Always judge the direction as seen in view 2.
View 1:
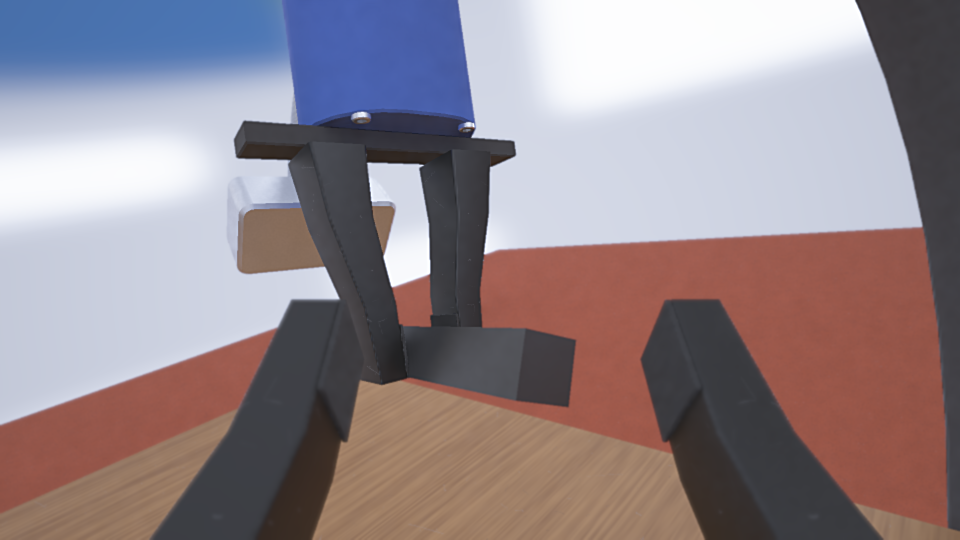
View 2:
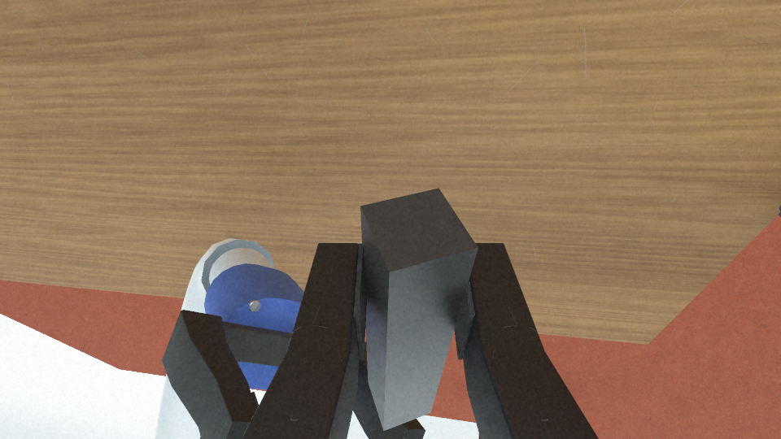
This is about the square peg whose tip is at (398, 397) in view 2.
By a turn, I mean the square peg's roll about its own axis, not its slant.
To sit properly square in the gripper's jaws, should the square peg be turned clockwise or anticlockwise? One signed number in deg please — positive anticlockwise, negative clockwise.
-20
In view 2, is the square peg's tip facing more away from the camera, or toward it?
away
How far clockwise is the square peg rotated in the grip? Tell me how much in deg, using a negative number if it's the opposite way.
-20
